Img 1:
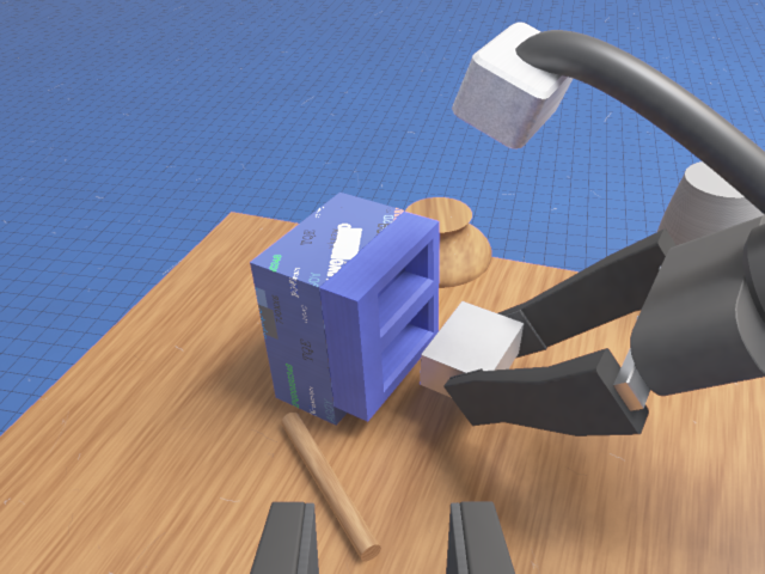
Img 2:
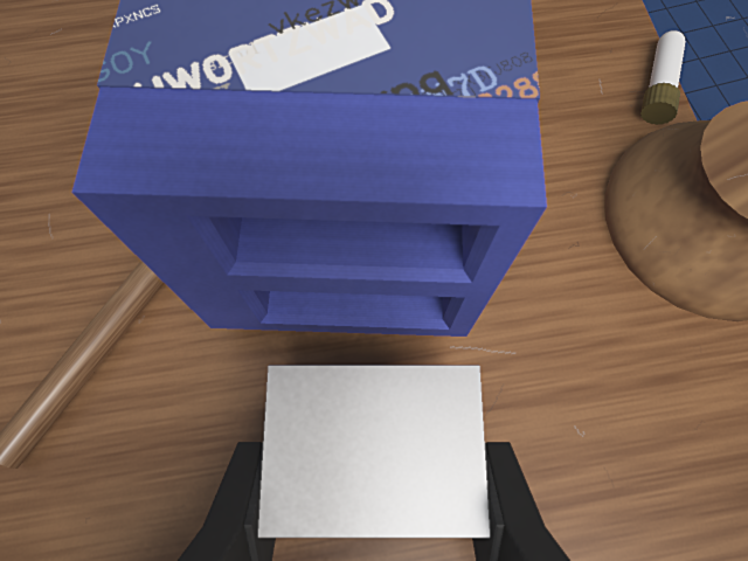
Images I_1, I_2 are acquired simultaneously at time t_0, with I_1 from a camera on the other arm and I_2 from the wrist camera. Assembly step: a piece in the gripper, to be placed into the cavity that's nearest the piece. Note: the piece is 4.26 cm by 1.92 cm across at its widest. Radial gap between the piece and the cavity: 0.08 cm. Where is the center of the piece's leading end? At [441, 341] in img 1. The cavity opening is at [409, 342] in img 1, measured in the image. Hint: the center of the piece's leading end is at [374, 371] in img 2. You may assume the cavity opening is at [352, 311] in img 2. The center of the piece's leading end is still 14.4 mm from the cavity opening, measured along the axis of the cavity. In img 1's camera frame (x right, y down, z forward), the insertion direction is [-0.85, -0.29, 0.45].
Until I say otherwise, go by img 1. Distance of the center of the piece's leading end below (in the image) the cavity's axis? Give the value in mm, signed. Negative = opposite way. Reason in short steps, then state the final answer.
Leading end at [441, 341], cavity at [409, 342]
Gap along the axis ≈ 14.4 mm
Pushed straight in, it lands at [414, 332]
Its miss has a component of 11.5 px toward the top of the picture
Scale that way ≈ 2.08 px/mm
Offset = 11.5 / 2.08 = 5.5 mm
Answer: -5.5

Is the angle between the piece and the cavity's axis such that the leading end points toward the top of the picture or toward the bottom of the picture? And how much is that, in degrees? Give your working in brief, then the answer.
Leading end at [441, 341]
30 mm back along its center line: [500, 364]
If it were straight, that would be at [499, 363]
The difference has a component of 1.0 px toward the bottom of the picture
At about 2.2 px/mm, that's 1.0 / 2.2 = 0.5 mm
Its back end leans asin(0.5 / 30) = 1° that way, so its leading end points toward the top of the picture
Answer: up, 1°

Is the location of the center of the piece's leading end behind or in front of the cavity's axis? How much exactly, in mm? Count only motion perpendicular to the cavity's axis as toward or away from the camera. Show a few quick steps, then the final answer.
Img 1: leading end at [441, 341], cavity at [409, 342]
Img 2: leading end at [374, 371], cavity at [352, 311]
Let g be the gap along the axis, d the offset away from img 1's camera, and s the offset downward in img 1
s ≈ -5.5 mm
In img 1 it looks 14.0 mm out along the axis: 0.92 g + 0.39 d = 14.0
In img 2 it looks 5.3 mm across the axis (right is positive): 0.73 d - 0.68 s = 5.3
Solving: g = 14.3 mm, d = 2.1 mm
Answer: behind, 2.1 mm

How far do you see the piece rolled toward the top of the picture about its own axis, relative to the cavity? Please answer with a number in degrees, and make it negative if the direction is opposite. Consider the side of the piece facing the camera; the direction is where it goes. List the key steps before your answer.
Across its leading end, its midline runs from [420, 369] to [460, 316]
Matched to the cavity, that would run from [420, 369] to [460, 316]
So it's rolled about 0°
Answer: 0

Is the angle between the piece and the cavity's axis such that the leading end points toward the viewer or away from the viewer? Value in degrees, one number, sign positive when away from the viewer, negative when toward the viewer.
-4

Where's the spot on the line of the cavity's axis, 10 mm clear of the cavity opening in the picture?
[427, 349]

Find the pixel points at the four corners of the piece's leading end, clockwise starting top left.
[462, 301], [459, 330], [419, 384], [421, 354]

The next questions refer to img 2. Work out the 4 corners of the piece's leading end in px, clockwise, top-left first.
[268, 364], [479, 364], [464, 377], [283, 377]

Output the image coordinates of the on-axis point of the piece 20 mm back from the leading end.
[374, 468]

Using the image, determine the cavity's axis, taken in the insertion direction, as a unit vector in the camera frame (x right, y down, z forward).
[0.03, -0.93, 0.36]

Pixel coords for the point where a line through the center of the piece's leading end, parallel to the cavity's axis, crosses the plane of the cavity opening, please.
[376, 309]
